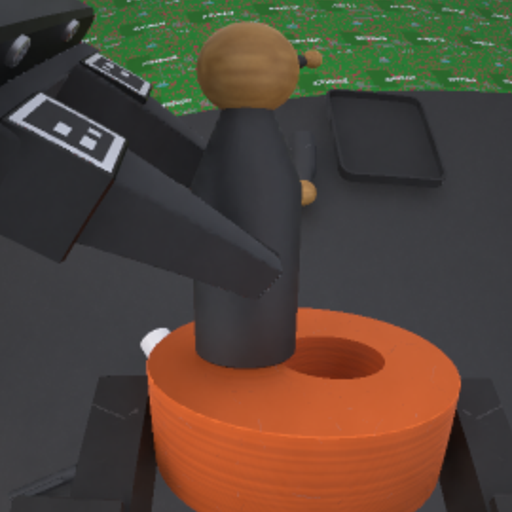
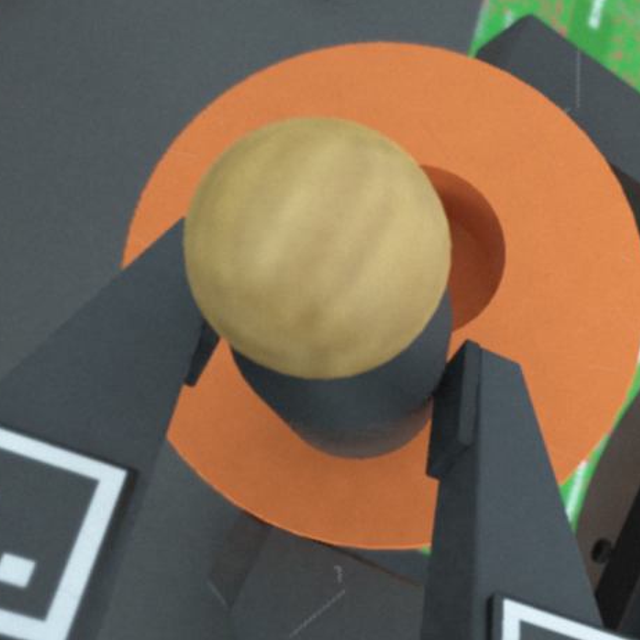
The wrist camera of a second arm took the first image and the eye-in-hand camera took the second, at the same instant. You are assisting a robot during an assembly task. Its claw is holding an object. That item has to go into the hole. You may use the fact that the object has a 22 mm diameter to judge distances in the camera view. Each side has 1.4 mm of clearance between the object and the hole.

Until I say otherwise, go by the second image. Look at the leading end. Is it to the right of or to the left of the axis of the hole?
Left

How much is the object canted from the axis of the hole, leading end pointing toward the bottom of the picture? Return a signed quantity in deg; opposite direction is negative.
0

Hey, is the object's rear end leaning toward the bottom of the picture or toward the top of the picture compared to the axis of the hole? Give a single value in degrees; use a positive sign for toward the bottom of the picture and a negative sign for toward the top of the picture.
0

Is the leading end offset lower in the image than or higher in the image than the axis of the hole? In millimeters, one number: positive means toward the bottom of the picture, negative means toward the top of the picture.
+17.9

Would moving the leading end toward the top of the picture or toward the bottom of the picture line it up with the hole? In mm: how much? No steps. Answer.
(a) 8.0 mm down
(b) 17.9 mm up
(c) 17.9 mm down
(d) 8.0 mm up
b
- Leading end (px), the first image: (245, 349)
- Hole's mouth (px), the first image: (330, 355)
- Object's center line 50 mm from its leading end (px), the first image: (247, 116)
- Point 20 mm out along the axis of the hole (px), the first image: (337, 269)
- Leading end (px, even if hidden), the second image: (358, 376)
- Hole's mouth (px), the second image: (415, 250)
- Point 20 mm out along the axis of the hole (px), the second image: (416, 203)
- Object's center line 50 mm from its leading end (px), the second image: (330, 281)
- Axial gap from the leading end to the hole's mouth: 1.5 mm
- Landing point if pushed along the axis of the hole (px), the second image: (359, 378)
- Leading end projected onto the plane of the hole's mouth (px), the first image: (245, 355)

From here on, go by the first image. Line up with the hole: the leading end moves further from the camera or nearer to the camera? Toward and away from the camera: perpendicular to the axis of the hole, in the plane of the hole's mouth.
Further

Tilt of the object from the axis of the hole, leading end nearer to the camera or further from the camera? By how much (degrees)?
0°
